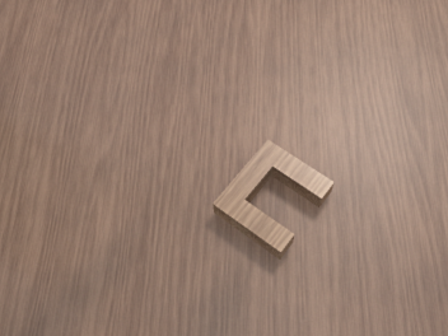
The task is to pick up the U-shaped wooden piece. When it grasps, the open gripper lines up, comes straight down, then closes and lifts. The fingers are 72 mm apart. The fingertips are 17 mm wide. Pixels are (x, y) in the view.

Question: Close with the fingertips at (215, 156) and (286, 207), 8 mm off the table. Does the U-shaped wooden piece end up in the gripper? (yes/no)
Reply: yes
